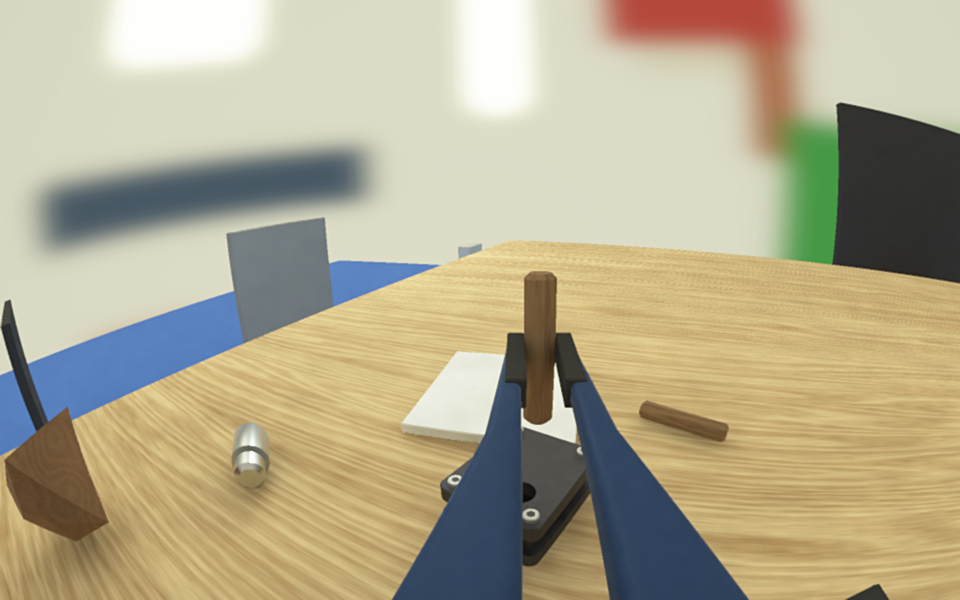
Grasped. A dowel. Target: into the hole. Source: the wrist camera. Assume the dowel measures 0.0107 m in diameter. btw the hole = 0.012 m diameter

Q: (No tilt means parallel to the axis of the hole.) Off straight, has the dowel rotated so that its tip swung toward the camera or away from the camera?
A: Toward the camera
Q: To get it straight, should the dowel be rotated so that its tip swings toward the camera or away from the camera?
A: Away from the camera
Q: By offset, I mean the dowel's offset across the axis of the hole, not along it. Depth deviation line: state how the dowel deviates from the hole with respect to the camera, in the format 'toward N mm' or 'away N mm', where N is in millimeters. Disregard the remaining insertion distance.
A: away 11 mm
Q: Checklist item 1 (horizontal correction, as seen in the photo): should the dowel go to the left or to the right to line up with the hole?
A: Left
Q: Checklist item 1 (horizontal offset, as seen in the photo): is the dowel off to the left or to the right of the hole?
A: Right
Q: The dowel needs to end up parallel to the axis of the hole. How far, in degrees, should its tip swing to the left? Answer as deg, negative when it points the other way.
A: 0
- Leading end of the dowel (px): (537, 419)
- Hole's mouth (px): (520, 492)
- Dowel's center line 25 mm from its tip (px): (539, 356)
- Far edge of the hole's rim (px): (520, 481)
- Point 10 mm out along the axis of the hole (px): (520, 472)
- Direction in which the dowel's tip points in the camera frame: [0.03, 0.97, 0.23]
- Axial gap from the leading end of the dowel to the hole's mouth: 26 mm
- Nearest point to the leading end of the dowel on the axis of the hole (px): (521, 437)
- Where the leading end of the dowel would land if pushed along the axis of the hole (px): (534, 473)
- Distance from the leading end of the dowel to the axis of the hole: 13 mm
